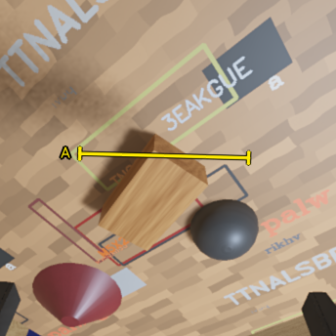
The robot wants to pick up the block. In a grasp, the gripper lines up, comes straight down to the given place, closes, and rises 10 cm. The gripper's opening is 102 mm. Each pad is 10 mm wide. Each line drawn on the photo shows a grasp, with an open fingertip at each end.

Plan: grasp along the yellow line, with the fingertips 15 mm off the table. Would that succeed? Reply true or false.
false
